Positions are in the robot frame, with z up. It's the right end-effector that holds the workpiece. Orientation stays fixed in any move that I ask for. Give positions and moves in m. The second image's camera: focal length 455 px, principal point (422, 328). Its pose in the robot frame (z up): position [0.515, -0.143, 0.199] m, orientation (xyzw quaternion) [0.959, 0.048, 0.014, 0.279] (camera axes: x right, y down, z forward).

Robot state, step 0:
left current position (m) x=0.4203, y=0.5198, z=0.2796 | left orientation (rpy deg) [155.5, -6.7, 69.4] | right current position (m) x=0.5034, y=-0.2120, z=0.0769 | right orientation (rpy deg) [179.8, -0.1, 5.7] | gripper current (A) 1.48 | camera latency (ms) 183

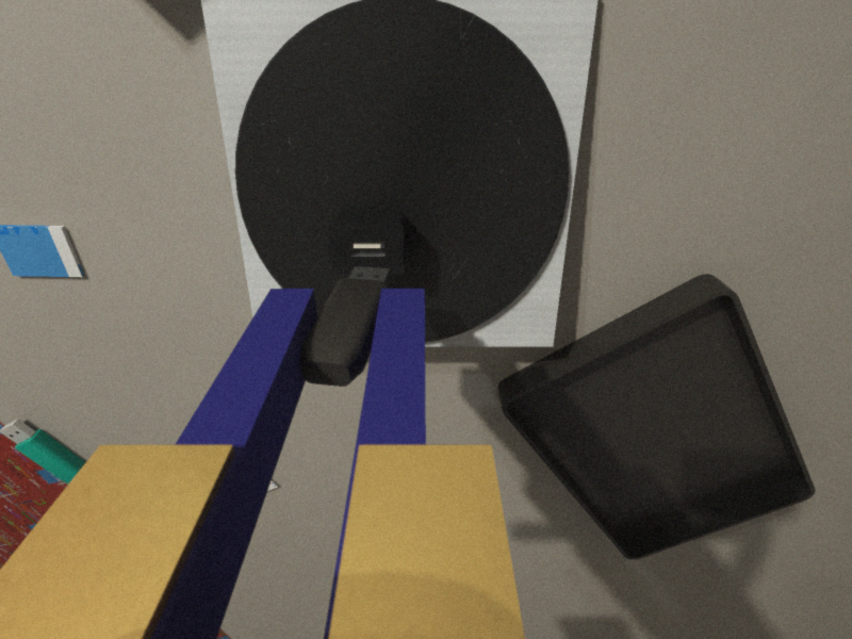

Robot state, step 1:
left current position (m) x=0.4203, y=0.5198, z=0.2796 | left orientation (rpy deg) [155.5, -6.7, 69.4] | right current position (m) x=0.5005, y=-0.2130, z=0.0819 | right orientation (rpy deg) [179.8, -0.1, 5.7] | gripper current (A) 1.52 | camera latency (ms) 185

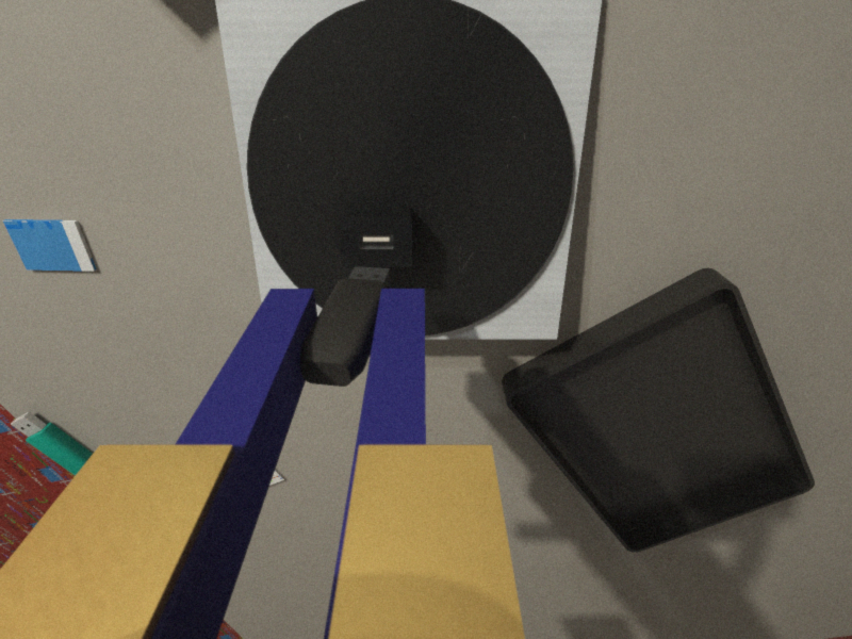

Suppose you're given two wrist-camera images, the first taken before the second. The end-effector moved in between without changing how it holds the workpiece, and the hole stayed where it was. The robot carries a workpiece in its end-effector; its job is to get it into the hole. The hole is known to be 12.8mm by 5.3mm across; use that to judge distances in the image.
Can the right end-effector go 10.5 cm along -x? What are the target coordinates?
x=0.3955, y=-0.2130, z=0.0819

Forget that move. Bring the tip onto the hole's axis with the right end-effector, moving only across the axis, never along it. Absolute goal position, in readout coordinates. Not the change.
x=0.4994, y=-0.2076, z=0.0811
